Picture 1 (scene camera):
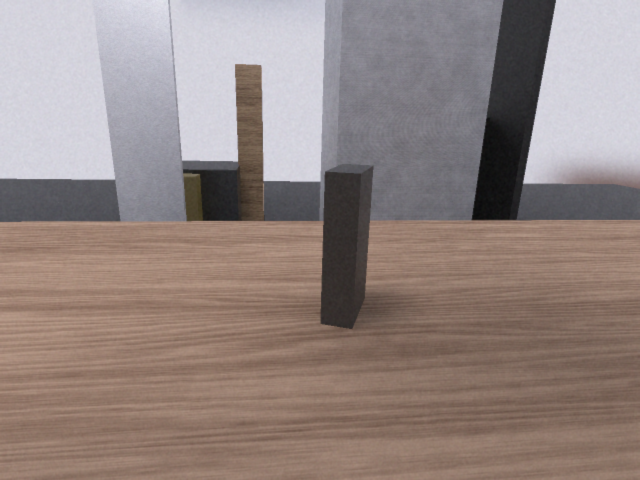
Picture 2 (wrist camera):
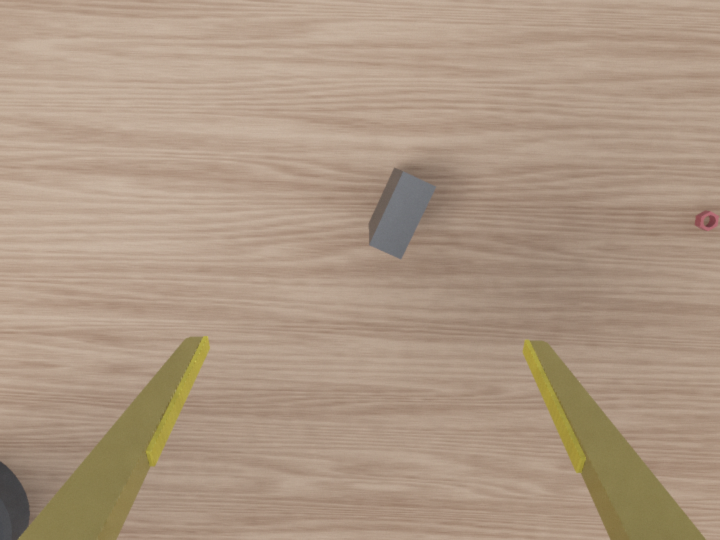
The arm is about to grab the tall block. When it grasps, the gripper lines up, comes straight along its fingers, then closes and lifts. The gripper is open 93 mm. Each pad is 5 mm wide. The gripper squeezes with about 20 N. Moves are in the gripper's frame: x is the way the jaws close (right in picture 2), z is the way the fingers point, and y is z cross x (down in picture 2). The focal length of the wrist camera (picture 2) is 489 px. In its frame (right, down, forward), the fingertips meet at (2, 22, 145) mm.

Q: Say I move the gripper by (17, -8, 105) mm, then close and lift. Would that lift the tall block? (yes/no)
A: yes
